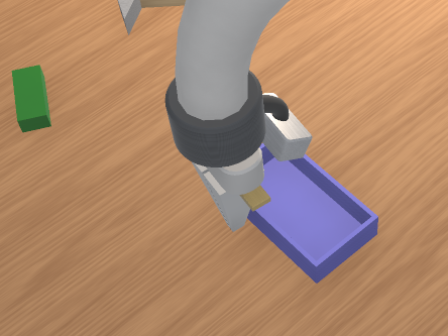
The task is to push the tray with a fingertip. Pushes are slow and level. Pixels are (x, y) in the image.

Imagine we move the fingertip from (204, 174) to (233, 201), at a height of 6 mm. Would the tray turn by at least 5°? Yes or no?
Yes
